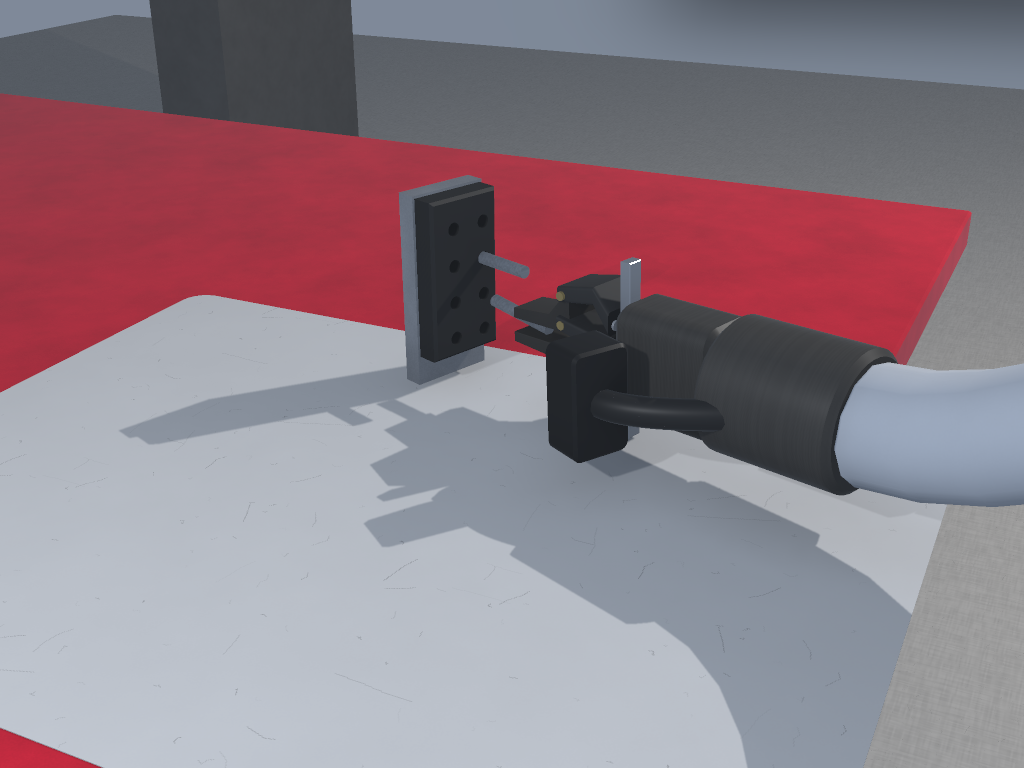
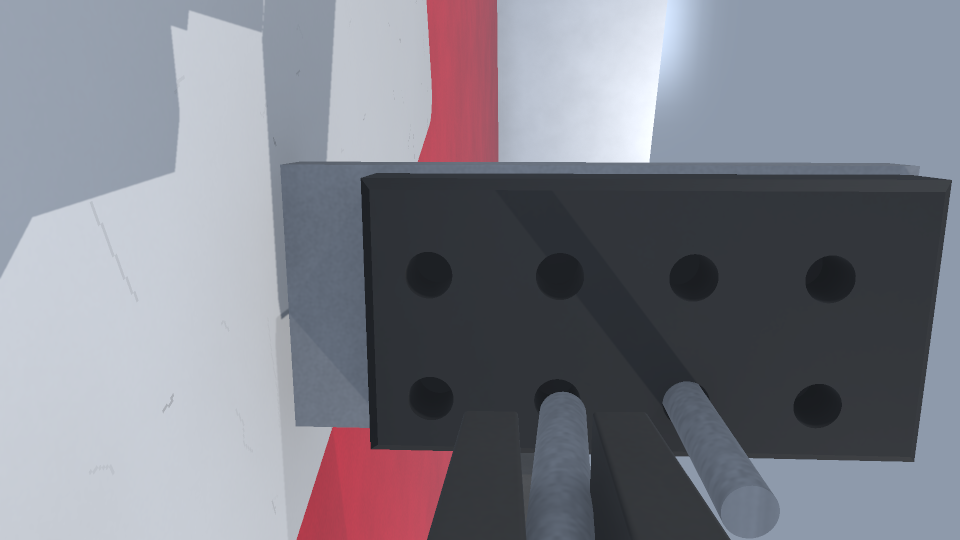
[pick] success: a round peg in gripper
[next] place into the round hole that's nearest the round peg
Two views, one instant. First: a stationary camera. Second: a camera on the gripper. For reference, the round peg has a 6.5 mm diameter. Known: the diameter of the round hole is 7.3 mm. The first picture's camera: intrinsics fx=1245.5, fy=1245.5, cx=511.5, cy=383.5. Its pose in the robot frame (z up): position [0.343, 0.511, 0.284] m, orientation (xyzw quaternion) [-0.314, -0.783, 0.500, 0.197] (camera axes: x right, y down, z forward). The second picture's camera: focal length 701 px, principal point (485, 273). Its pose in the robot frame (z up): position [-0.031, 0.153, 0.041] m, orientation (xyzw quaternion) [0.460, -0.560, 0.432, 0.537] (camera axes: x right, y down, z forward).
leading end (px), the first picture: (495, 300)
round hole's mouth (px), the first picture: (484, 293)
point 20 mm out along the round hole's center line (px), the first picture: (509, 303)
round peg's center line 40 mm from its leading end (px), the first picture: (545, 326)
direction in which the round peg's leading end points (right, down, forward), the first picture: [-0.64, -0.38, 0.67]
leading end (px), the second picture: (562, 414)
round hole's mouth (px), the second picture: (557, 401)
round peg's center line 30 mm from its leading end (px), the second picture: (560, 518)
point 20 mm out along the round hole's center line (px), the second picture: (564, 460)
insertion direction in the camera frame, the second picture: [0.05, -0.20, 0.98]
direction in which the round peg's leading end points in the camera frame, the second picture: [0.12, -0.14, 0.98]
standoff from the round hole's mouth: 11.9 mm
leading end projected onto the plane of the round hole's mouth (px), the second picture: (558, 383)
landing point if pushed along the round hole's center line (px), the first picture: (480, 294)
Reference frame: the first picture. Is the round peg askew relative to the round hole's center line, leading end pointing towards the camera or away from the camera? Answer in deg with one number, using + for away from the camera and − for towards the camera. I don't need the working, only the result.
1
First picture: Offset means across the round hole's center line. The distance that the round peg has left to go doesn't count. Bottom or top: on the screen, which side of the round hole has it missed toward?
bottom
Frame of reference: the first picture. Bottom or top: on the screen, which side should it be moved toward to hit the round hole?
top
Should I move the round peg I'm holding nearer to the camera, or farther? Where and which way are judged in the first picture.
I should move it farther.
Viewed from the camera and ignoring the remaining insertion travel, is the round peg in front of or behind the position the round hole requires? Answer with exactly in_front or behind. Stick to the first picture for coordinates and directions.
in_front
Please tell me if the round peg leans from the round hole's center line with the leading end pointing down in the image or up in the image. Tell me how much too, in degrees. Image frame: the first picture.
up, 5°
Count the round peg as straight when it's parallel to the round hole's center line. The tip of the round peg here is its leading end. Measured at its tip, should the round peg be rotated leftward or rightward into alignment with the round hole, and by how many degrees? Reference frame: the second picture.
Leftward, 3°
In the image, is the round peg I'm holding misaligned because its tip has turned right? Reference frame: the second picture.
Yes
